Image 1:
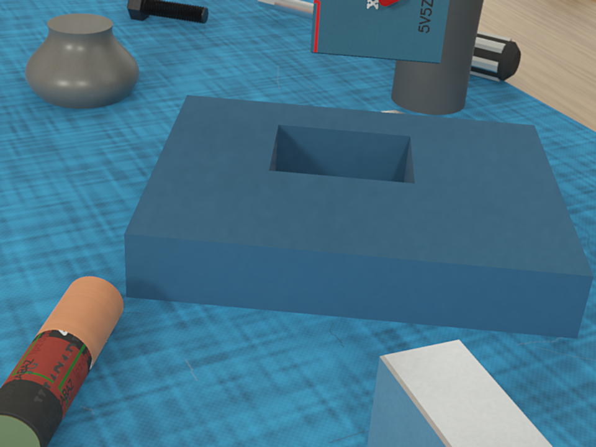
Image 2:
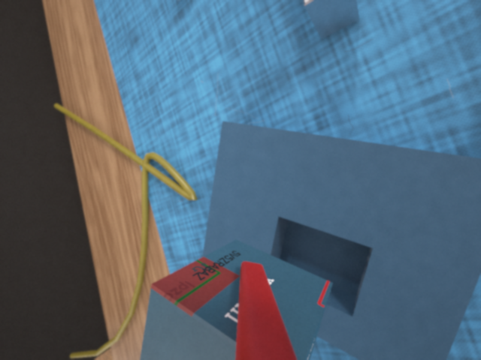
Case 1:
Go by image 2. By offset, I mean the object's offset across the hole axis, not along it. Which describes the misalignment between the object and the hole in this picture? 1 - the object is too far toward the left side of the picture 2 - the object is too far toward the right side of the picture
1

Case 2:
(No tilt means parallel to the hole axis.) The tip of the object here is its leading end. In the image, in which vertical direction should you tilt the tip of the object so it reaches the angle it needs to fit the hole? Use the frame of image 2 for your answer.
Up

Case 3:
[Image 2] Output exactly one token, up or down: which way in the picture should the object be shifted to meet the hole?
down
